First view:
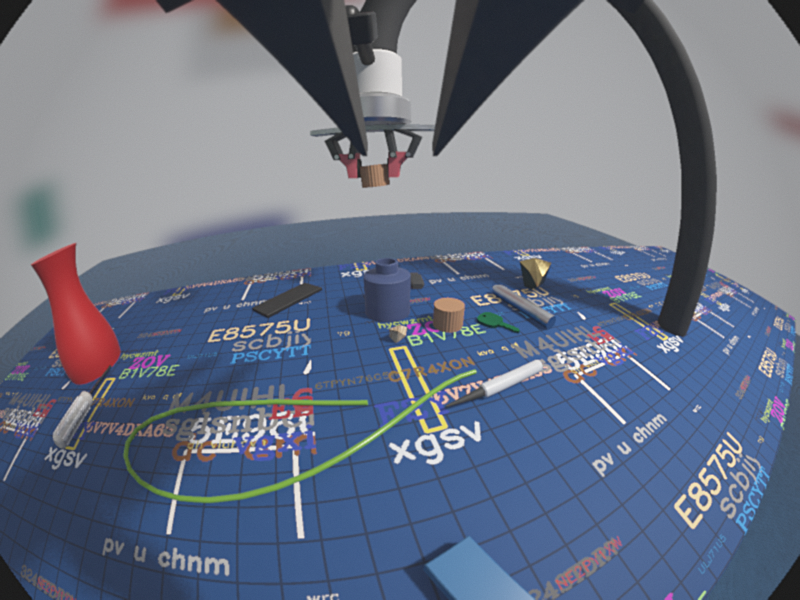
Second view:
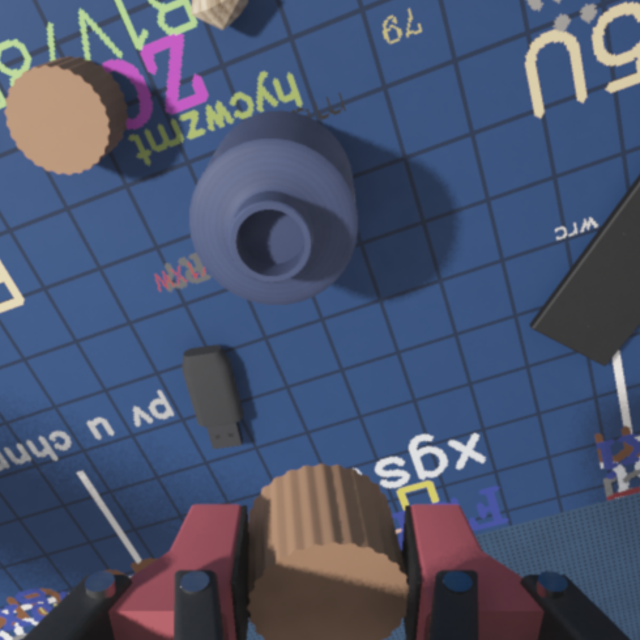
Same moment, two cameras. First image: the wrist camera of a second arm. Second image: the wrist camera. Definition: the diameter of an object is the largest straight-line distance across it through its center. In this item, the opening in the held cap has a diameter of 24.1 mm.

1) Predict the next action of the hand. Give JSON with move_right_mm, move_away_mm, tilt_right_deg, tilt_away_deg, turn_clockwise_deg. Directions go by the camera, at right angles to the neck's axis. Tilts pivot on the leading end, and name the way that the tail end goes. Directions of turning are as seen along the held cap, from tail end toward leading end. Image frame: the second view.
{"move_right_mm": -16.9, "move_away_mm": -33.1, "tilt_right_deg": -5, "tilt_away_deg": 0, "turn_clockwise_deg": 0}

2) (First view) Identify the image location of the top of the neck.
(386, 261)

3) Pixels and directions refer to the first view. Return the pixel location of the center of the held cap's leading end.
(376, 186)

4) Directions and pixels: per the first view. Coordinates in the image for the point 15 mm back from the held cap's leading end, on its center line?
(374, 172)

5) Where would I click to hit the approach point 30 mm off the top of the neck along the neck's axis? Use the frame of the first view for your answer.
(385, 232)

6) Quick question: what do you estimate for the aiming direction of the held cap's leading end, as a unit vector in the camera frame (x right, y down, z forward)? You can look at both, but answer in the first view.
[0.09, 0.90, 0.43]

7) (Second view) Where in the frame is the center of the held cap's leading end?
(319, 522)

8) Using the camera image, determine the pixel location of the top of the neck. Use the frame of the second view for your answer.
(270, 243)

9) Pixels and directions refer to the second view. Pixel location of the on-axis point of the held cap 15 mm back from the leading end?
(326, 574)

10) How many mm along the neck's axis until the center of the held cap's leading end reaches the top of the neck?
72 mm

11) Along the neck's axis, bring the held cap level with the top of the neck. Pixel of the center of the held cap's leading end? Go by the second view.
(321, 359)

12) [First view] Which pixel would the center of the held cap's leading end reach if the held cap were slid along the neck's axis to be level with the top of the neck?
(377, 251)
